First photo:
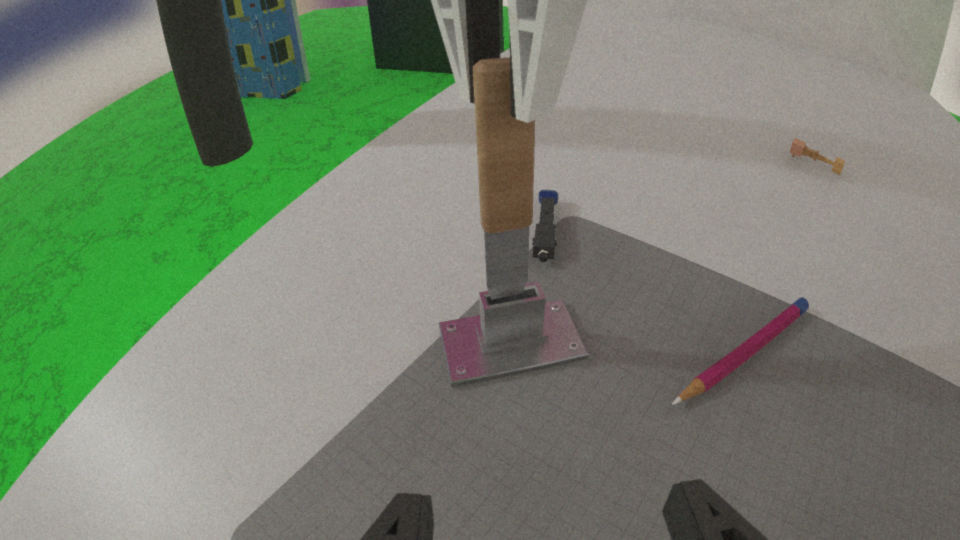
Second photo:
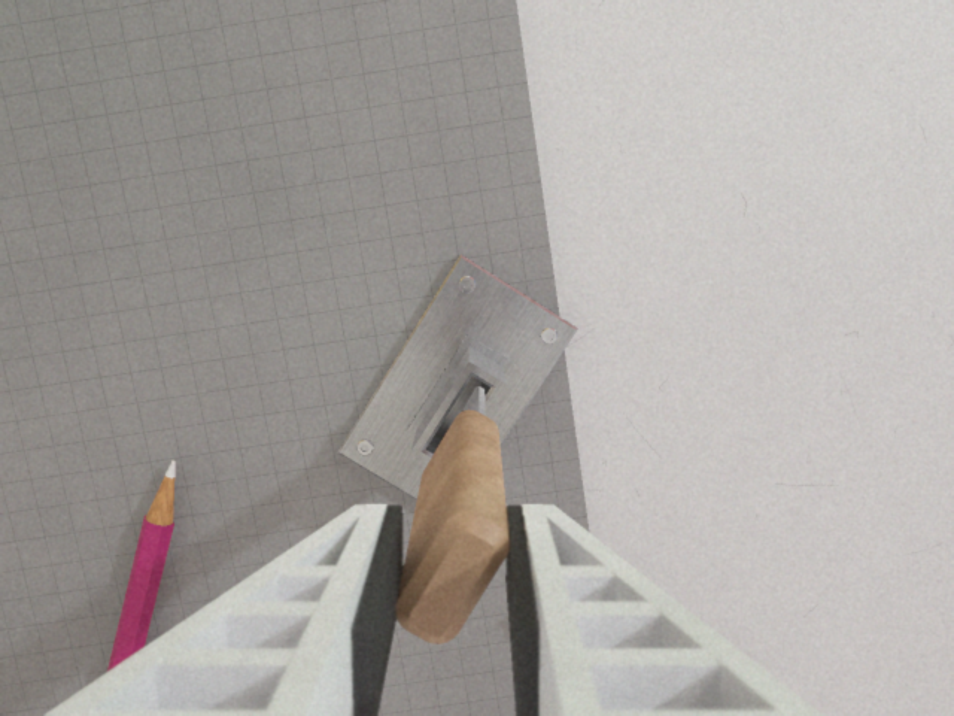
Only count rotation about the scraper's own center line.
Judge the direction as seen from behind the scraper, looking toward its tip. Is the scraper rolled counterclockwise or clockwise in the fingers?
Clockwise

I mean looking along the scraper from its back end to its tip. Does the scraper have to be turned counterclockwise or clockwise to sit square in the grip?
Counterclockwise

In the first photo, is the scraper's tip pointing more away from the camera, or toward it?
Away

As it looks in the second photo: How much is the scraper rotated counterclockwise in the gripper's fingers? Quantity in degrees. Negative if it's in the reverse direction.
-30
